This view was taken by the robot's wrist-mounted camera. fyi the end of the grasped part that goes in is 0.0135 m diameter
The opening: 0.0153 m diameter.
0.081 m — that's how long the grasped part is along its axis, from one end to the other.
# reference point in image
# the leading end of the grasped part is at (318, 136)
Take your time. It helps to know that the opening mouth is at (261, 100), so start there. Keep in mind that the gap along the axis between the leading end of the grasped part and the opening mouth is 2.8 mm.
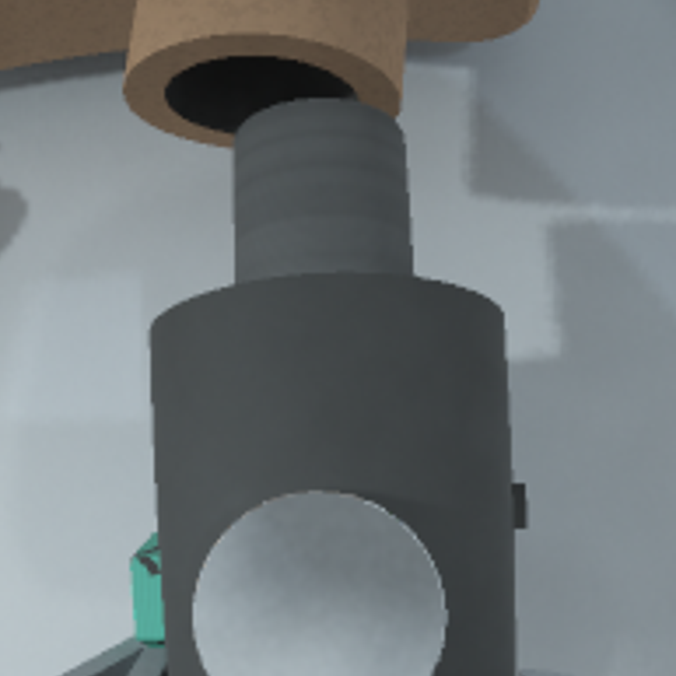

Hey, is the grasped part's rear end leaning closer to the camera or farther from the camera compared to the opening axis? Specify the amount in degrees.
4 deg closer

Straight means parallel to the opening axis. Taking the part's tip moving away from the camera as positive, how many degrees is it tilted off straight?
4°

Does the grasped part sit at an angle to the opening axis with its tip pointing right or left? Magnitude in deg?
6 deg left

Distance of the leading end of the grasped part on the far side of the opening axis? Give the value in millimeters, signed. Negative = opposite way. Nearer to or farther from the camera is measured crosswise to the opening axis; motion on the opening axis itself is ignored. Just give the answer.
1

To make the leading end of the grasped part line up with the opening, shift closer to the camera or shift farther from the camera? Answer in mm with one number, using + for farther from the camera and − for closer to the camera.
-1
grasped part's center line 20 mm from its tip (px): (328, 366)
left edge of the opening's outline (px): (164, 98)
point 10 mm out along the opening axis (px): (250, 208)
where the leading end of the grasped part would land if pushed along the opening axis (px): (320, 107)
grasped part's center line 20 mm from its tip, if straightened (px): (299, 368)
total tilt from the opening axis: 7 deg
